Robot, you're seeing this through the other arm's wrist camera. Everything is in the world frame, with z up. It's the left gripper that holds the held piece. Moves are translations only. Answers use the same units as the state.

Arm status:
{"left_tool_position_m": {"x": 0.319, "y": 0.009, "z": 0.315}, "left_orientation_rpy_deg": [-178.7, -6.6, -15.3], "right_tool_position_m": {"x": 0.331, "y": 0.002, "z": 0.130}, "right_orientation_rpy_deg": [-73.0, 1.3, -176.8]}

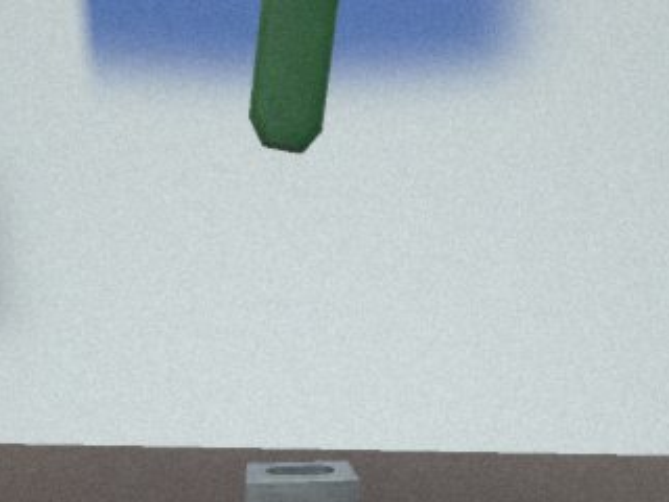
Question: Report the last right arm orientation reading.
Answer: [-73.0, 1.3, -176.8]
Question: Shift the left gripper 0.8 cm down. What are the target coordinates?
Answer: {"x": 0.319, "y": 0.009, "z": 0.307}
